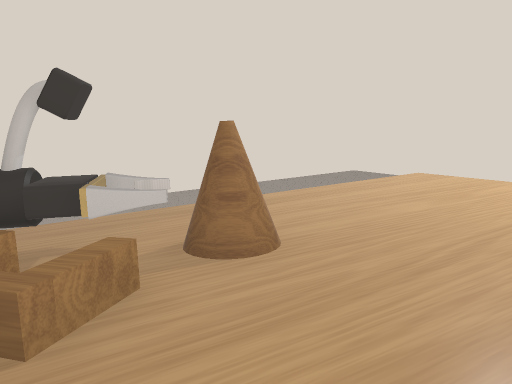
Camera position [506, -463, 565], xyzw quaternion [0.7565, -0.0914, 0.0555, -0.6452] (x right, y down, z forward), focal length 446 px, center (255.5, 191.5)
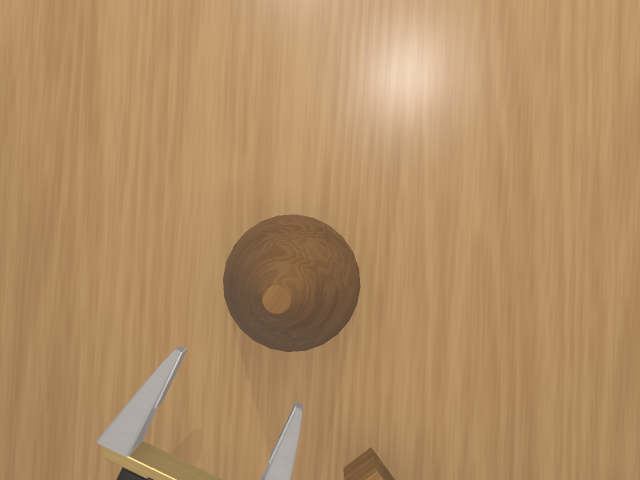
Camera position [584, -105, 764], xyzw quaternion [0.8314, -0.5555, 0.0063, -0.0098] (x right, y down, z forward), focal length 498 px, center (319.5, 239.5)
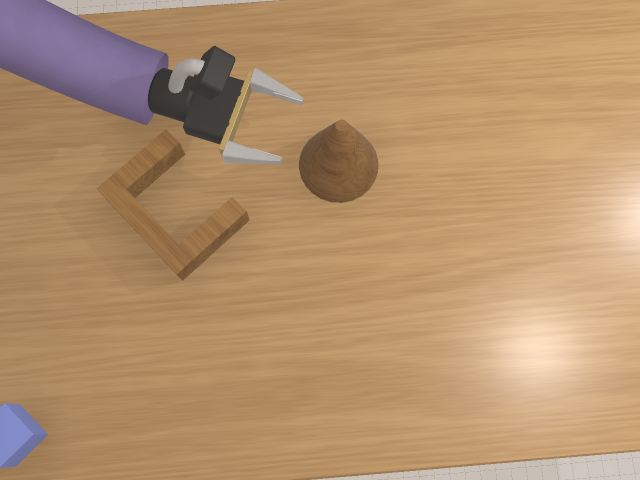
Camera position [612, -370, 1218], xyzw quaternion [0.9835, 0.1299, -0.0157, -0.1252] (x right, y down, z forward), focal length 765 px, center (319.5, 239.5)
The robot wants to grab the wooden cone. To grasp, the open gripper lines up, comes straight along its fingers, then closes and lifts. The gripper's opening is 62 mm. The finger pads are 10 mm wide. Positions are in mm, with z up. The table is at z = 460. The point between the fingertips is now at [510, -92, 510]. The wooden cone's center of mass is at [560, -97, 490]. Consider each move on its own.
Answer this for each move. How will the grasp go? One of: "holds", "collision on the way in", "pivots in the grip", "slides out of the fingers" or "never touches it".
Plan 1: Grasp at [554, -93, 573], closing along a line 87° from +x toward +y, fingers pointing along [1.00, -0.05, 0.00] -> never touches it
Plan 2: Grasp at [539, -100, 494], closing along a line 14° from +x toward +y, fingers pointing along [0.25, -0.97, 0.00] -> collision on the way in
